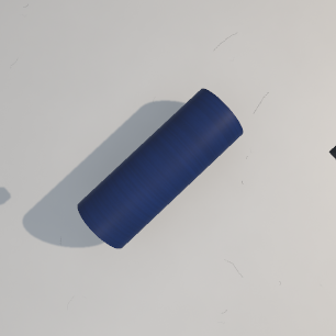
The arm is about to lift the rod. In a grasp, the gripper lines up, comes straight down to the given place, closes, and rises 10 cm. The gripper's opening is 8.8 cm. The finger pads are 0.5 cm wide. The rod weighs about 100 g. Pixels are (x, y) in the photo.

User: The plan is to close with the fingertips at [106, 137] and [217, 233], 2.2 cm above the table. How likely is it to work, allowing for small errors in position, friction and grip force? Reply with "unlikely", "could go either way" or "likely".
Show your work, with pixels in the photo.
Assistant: Way in: clear.
The fingers overlap it by 1.6 cm from their tips.
Width at the pads: 3.6 cm
Once gripped, the pads press on it about 10° from head-on.
Weight: about 100 g
Center of mass: [161, 168], 0.8 cm horizontally from the middle of where it's gripped
The pads can hold that.
Answer: likely
